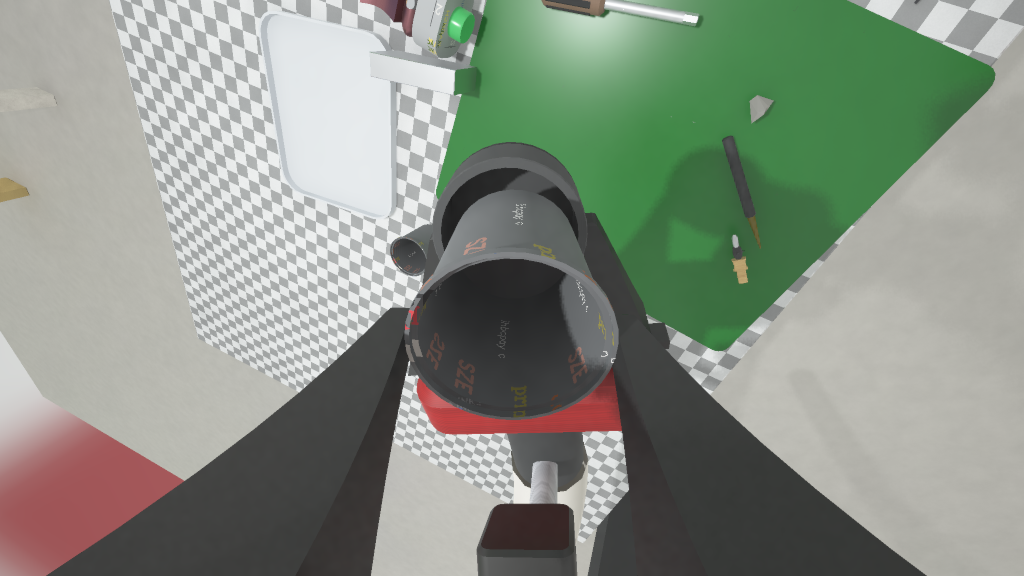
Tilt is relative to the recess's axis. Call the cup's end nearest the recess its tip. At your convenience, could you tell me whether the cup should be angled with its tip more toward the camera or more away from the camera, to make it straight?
Away
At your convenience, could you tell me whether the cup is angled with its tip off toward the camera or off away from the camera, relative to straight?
Toward
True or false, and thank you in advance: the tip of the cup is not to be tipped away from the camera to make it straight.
False
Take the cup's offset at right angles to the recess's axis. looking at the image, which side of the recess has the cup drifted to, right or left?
right
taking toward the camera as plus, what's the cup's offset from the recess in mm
-3 mm
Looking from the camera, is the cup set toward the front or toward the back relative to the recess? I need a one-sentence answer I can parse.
It is set toward the back.
